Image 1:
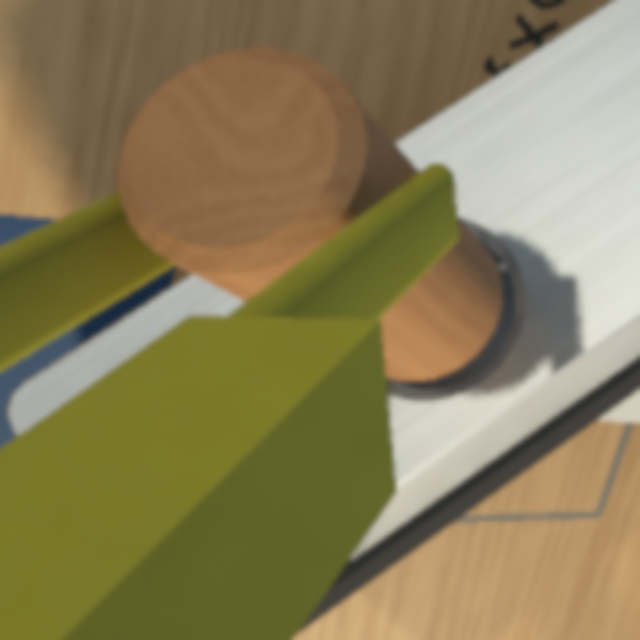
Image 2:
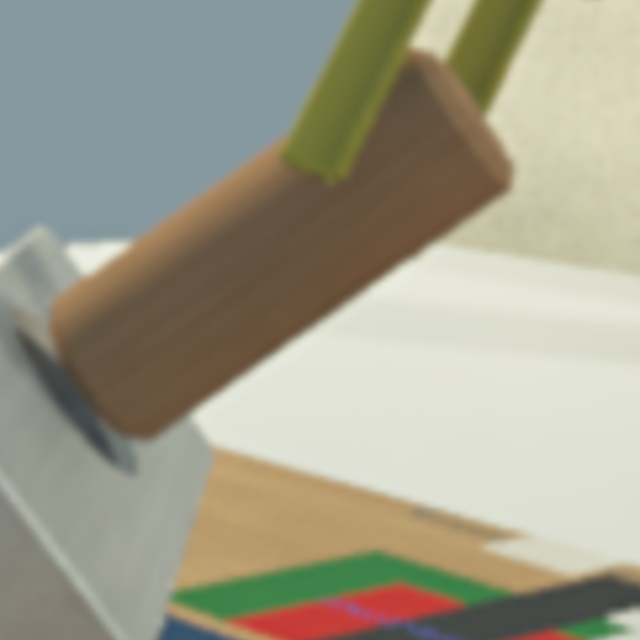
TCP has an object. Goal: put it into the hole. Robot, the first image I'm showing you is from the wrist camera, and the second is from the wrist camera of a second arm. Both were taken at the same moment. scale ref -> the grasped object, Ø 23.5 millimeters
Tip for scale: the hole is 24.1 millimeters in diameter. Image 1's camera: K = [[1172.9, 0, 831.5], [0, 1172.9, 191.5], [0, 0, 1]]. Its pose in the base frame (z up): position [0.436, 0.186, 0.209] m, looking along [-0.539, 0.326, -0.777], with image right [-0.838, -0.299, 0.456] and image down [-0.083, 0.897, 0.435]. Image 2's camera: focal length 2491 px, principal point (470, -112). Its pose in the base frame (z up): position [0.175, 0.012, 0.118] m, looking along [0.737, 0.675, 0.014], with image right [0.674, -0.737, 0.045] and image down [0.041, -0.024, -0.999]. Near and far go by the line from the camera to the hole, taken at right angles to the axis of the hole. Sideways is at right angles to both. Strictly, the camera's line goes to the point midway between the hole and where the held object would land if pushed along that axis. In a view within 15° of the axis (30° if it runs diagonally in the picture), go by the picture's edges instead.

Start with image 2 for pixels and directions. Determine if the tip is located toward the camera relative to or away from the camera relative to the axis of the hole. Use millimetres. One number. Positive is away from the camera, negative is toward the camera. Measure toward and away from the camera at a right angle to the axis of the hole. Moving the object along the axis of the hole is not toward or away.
0.1
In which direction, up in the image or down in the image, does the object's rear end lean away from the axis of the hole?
down
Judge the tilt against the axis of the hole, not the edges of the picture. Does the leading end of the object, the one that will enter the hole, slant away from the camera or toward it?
away
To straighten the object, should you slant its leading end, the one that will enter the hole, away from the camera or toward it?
toward
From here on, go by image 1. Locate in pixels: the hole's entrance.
(431, 306)
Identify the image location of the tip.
(424, 303)
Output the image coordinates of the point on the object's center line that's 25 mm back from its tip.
(367, 257)
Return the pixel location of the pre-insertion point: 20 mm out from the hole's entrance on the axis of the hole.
(382, 281)
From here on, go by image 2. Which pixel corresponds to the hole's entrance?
(75, 390)
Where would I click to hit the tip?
(92, 377)
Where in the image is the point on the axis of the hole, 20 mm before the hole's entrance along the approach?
(193, 300)
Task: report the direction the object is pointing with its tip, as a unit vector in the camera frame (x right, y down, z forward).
[-0.82, 0.57, 0.03]
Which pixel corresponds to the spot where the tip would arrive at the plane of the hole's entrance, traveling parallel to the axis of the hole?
(74, 390)
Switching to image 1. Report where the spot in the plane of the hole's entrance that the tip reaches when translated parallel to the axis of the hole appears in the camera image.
(431, 307)
